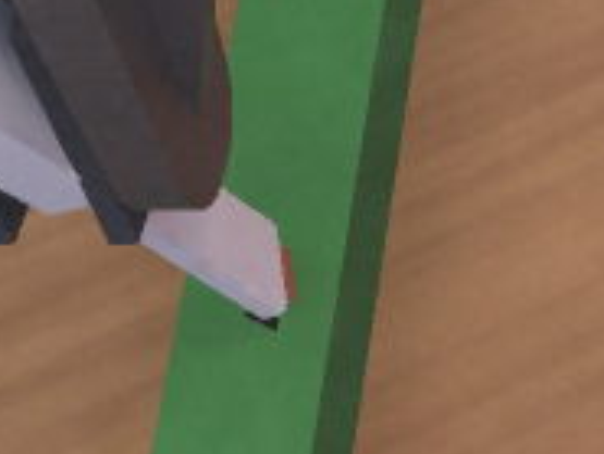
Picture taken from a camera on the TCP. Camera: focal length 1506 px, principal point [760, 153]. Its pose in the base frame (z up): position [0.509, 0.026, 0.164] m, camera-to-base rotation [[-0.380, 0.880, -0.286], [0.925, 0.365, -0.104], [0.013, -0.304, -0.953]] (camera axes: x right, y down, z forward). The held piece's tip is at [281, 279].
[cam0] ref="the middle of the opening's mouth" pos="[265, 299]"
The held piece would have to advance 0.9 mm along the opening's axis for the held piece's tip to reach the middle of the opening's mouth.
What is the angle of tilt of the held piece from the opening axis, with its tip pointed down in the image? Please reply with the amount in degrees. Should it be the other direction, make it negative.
-0.4
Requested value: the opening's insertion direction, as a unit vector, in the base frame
[0.00, 0.00, -1.00]
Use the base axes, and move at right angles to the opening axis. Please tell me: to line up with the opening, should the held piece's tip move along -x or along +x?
+x
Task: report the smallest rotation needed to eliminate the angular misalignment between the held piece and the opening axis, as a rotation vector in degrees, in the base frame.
[-2, -1, 0]
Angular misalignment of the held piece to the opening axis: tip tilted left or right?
right
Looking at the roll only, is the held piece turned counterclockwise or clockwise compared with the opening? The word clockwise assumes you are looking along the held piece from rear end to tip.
counterclockwise
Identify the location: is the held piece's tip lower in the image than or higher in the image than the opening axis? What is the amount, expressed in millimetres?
higher, 1.8 mm
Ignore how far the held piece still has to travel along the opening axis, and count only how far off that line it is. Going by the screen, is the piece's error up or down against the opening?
The error is up on the screen.
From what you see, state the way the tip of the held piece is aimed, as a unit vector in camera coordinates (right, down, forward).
[0.03, 0.30, 0.95]
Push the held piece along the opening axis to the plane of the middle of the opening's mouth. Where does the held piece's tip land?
[284, 281]
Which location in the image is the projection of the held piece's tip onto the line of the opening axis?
[262, 297]
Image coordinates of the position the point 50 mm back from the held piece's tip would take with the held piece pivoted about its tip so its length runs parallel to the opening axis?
[69, 115]
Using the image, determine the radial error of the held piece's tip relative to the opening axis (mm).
2.5 mm
